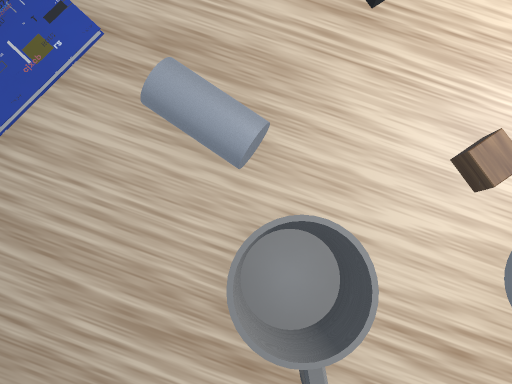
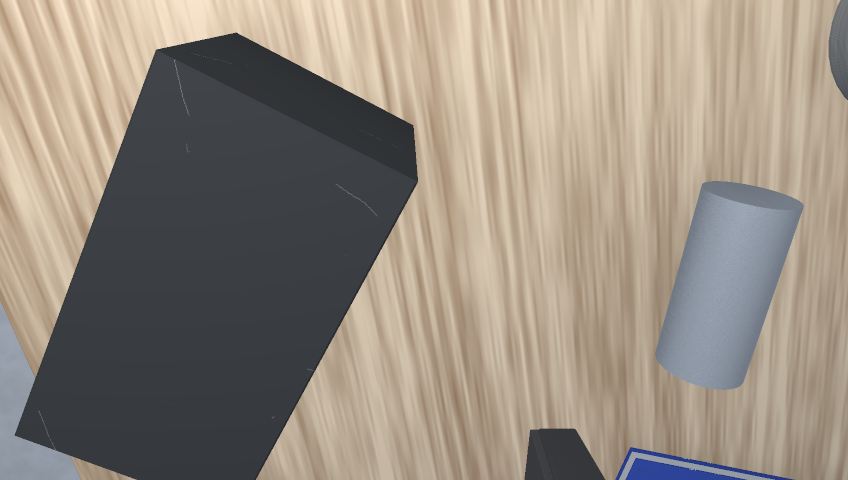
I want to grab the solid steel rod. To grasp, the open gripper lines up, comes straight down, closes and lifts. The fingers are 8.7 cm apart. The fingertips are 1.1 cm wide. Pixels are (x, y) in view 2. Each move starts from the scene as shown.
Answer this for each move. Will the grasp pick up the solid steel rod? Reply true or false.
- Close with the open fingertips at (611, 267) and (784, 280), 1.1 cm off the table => true
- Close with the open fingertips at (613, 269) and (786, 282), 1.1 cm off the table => true
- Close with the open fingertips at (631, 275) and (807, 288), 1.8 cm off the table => true
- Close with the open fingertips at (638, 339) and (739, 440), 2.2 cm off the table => false
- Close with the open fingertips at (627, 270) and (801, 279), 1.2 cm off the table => true
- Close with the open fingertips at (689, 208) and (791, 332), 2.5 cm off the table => false
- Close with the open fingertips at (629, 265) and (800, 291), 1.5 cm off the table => true
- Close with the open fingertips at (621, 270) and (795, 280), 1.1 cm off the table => true
